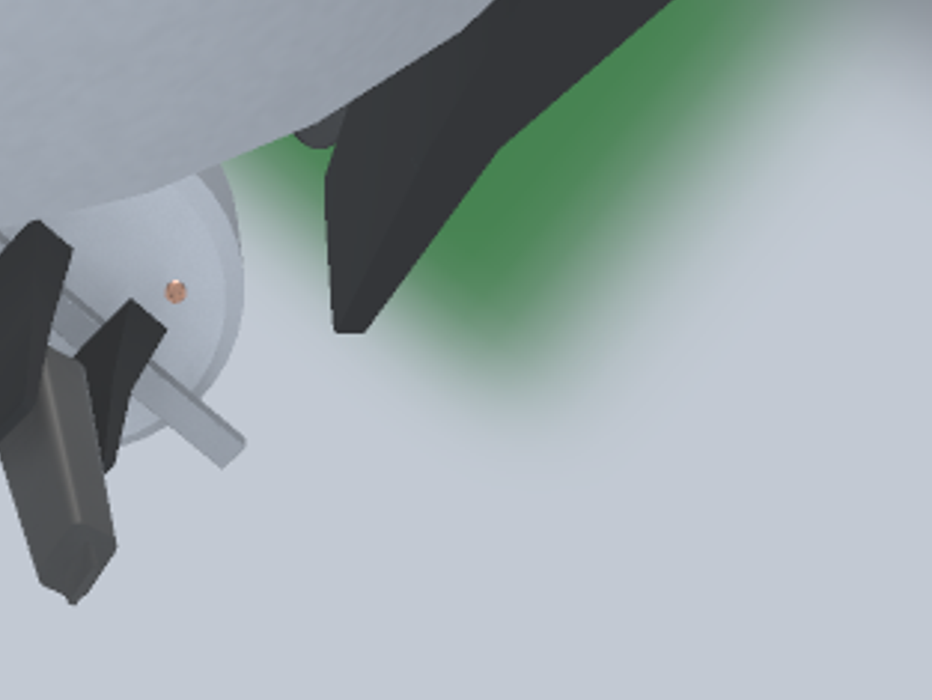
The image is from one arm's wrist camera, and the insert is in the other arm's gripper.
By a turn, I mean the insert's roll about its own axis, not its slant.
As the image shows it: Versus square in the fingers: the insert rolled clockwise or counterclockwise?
Counterclockwise
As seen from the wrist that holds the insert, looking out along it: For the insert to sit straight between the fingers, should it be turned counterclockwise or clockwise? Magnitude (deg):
10 degrees counterclockwise
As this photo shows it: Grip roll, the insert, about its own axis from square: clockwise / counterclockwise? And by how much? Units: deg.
10 degrees counterclockwise
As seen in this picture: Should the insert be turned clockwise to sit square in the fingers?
Yes
